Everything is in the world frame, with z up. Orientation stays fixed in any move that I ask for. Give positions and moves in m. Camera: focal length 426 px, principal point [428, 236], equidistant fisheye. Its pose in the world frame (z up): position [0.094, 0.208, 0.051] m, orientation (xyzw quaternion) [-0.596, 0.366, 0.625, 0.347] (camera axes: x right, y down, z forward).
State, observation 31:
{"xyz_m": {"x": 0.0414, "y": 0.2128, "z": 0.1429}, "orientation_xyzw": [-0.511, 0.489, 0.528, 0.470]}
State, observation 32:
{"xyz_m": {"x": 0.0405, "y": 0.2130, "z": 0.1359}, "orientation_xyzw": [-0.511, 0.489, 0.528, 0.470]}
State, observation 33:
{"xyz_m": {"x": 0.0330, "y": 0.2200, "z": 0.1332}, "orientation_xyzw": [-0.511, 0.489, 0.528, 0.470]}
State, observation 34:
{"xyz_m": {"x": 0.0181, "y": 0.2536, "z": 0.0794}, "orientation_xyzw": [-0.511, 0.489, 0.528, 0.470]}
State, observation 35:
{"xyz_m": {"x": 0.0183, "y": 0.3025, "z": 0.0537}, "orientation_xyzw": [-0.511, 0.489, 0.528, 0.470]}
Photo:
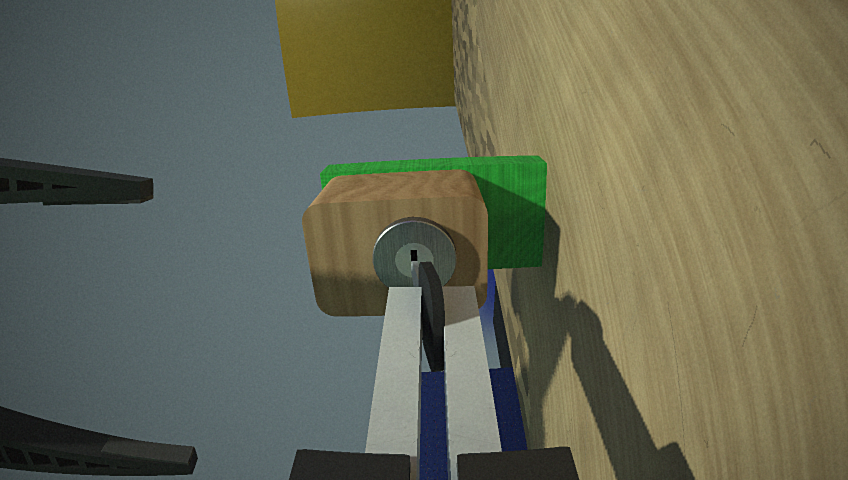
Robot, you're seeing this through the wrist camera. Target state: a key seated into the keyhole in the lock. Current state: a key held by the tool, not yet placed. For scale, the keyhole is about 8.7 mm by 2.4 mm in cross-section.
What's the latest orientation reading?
[-0.511, 0.489, 0.528, 0.470]
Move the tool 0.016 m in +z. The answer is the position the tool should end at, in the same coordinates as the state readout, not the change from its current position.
{"x": 0.0183, "y": 0.3025, "z": 0.0697}
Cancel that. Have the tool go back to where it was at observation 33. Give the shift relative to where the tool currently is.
{"x": 0.0147, "y": -0.0825, "z": 0.0795}
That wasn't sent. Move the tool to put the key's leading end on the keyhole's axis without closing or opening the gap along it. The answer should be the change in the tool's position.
{"x": -0.0002, "y": 0.0000, "z": 0.0000}
